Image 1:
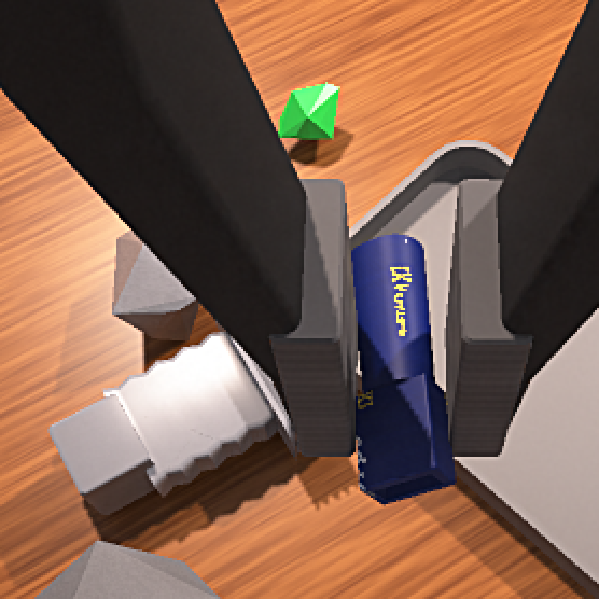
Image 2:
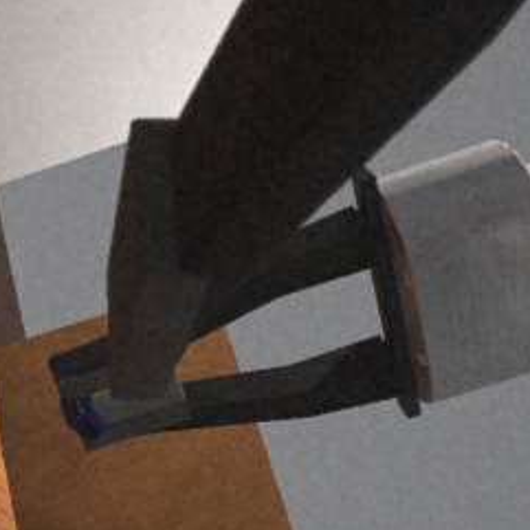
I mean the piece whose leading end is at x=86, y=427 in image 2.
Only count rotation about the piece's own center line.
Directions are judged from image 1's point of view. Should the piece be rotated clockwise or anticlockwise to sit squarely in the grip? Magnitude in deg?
28° clockwise
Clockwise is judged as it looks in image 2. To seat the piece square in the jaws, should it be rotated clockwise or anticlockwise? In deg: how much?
28° clockwise
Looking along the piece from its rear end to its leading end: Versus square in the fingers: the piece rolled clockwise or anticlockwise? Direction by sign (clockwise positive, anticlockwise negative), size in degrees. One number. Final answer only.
28
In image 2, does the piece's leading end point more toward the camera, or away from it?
Toward
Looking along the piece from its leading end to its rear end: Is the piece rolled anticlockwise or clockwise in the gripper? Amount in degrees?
28° anticlockwise
